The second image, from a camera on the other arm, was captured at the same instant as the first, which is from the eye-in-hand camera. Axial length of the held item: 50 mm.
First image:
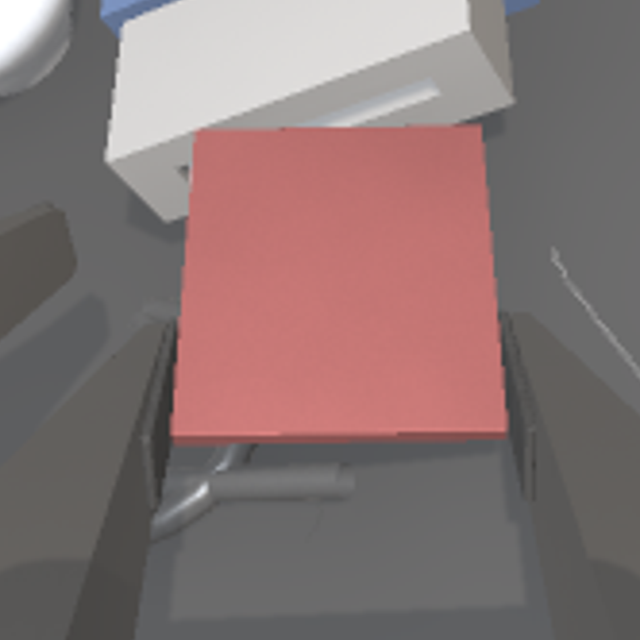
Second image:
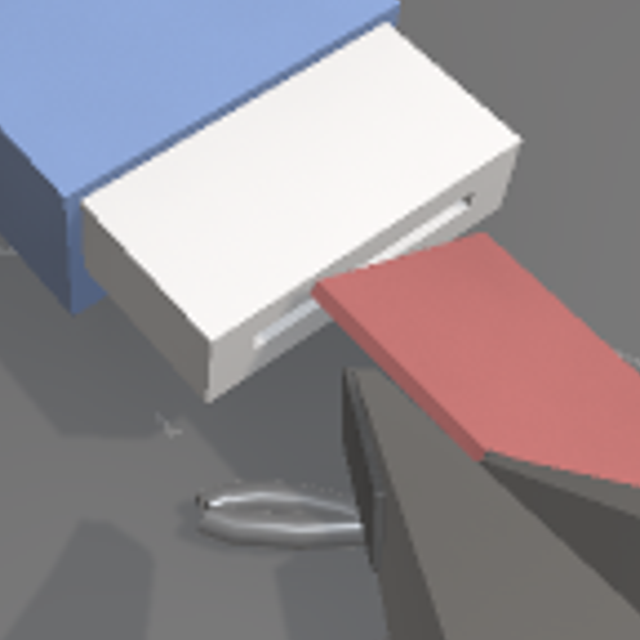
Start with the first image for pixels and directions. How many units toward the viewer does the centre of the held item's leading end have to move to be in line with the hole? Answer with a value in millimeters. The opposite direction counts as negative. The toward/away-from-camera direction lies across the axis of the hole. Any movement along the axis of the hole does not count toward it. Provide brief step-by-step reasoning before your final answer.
The first image: leading end at [338, 132], hole at [304, 132]
The second image: leading end at [401, 260], hole at [367, 268]
Let g be the gap along the axis, d the offset away from the first image's camera, and s the offset to the right in the first image
s ≈ 4.9 mm
In the first image it looks -0.1 mm out along the axis: 0.74 g + 0.67 d - 0.01 s = -0.1
In the second image it looks -4.2 mm across the axis (down is positive): 0.85 d - 0.52 s = -4.2
Solving: g = 1.7 mm, d = -1.9 mm
So: -1.9
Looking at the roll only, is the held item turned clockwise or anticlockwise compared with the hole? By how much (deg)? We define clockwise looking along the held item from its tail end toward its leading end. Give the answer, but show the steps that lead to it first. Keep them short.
Across its leading end, its midline runs from [195, 134] to [480, 130]
Matched to the hole, that would run from [216, 175] to [469, 86]
So it's rolled about 26° clockwise
So: 26° clockwise
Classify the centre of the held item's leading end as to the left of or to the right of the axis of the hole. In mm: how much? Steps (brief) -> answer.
Leading end at [338, 132], hole at [304, 132]
Gap along the axis ≈ 1.7 mm
Pushed straight in, it lands at [338, 123]
Its miss has a component of 33.9 px to the right
Scale that way ≈ 6.9 px/mm
Offset = 33.9 / 6.9 = 4.9 mm
So: 4.9 mm right
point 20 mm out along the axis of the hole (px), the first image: [302, 241]
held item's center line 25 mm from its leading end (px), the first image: [338, 272]
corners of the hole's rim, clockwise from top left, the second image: [256, 334], [473, 191], [469, 207], [255, 349]
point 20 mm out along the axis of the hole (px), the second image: [462, 361]
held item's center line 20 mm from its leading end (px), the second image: [497, 352]
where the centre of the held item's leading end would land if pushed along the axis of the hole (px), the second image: [393, 252]
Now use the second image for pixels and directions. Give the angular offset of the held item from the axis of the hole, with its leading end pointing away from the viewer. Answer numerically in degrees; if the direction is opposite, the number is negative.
0
